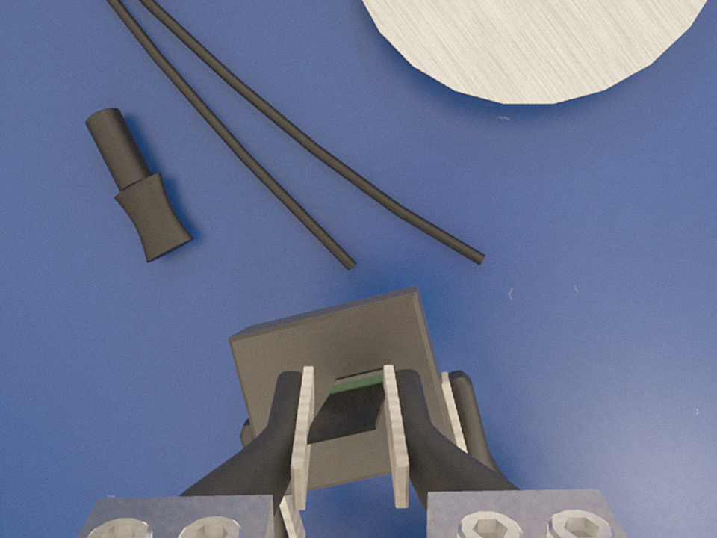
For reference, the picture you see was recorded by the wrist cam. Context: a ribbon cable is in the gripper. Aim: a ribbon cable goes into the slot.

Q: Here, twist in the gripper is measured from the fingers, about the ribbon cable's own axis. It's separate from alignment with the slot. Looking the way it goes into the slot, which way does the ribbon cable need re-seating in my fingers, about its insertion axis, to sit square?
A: Clockwise
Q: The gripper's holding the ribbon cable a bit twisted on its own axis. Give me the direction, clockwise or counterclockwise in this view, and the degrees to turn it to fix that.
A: Clockwise, 14°
